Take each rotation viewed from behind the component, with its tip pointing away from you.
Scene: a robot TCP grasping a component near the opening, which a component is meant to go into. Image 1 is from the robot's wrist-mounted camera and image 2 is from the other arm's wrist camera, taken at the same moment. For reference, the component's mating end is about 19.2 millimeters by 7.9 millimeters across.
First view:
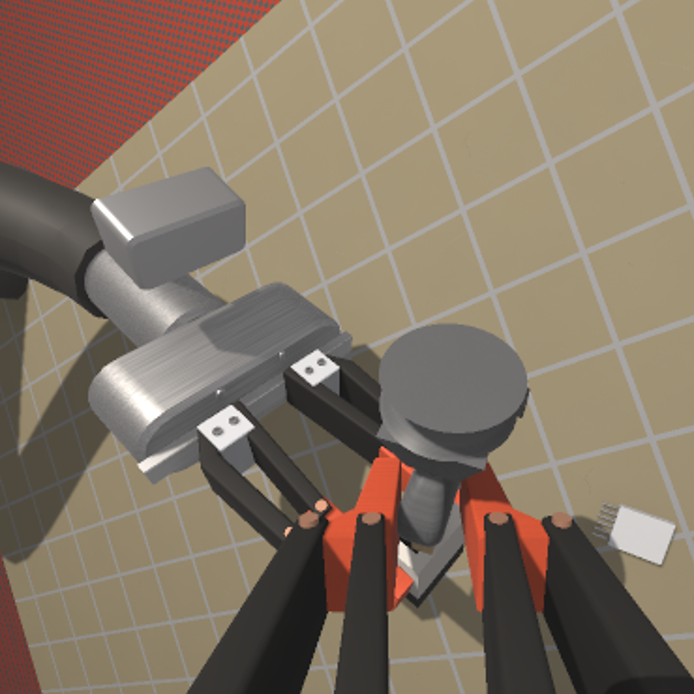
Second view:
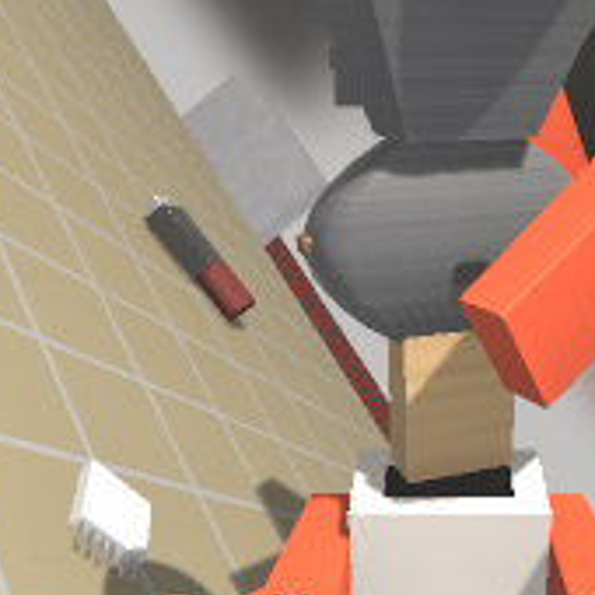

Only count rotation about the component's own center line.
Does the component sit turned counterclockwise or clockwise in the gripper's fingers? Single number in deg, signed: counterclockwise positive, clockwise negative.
-18.5

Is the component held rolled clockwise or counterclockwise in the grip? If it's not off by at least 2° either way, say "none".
clockwise

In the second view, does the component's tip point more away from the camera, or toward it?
away
